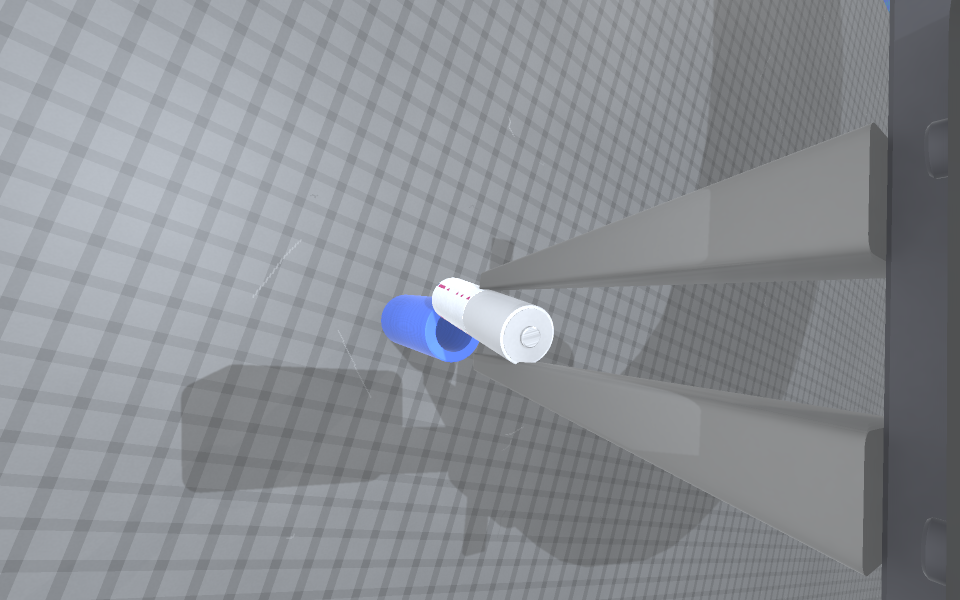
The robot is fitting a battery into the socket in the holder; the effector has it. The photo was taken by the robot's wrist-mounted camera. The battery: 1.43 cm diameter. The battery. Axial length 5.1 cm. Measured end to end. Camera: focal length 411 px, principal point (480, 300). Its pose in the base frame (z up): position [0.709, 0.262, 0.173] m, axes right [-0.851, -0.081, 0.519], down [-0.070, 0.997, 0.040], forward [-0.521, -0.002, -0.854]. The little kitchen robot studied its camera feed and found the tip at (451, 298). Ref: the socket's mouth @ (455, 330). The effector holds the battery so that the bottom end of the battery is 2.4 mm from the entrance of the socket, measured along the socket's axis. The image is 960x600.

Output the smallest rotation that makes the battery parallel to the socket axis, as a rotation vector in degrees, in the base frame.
[8, -6, 0]
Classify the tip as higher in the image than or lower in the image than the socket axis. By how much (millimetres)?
11 mm higher
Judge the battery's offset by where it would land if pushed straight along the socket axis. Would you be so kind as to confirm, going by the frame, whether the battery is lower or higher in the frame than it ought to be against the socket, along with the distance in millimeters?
Higher, 11 mm
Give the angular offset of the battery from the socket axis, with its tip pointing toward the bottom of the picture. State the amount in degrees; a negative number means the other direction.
-9
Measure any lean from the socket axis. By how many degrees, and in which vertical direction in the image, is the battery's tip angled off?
9° up
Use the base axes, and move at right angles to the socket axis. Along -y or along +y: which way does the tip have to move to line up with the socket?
+y
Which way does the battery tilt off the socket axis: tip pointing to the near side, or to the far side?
far side
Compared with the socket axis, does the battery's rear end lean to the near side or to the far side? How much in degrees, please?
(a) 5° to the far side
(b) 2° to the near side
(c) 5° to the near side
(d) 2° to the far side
c
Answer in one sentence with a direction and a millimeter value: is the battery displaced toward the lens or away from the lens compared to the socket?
It is displaced 4 mm toward the lens.
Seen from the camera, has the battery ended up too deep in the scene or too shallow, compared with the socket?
Too shallow
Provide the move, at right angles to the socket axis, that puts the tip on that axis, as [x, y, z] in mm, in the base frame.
[-3.6, 11.0, 0.0]
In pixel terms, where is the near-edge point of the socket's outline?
(435, 328)
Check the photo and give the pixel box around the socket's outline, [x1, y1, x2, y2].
[435, 309, 473, 351]
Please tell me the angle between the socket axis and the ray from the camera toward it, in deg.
29
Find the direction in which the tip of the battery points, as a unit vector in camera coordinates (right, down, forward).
[-0.41, -0.18, 0.89]
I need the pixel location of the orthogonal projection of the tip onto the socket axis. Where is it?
(458, 331)
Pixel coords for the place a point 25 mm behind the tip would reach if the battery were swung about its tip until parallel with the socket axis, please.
(492, 301)
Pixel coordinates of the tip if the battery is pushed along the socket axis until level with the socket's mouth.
(448, 298)
